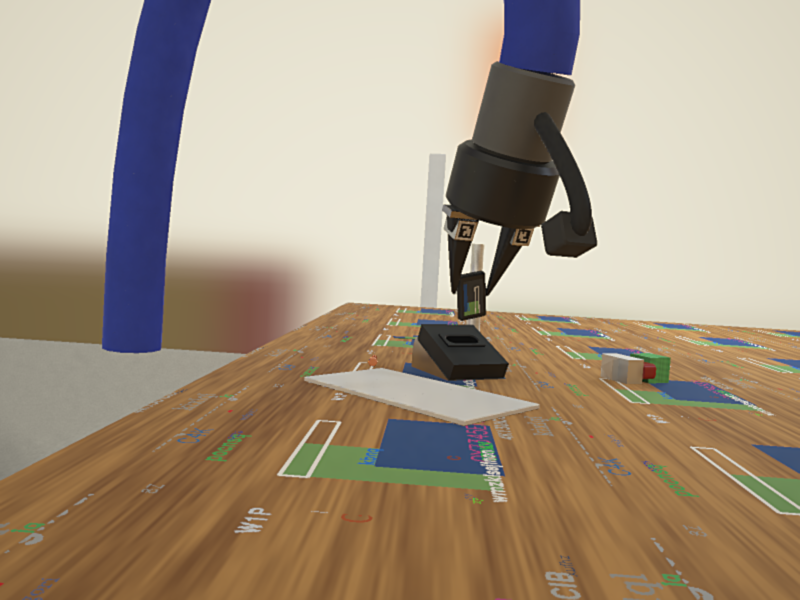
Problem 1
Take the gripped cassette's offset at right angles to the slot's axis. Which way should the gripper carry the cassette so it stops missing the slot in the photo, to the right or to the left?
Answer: It should carry it to the left.
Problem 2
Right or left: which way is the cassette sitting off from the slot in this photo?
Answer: right
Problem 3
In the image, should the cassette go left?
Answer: Yes
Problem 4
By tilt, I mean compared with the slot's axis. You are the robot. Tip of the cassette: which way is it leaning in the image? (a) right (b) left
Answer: a
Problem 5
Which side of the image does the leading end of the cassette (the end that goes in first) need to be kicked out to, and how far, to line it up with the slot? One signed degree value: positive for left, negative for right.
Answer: 17°
